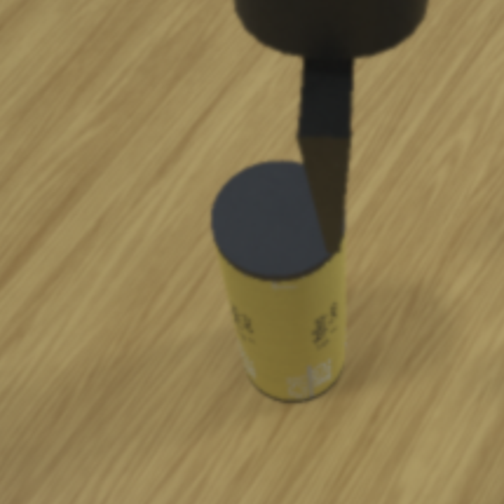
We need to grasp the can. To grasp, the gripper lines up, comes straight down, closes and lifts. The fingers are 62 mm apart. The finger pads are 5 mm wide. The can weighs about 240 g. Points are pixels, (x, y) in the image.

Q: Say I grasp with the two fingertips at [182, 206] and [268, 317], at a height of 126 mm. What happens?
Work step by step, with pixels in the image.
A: Way in: clear.
The fingers overlap it by 8 mm from their tips.
They only catch its edge, so the first finger pushes it aside.
Answer: A finger catches its edge, and pushes it aside.
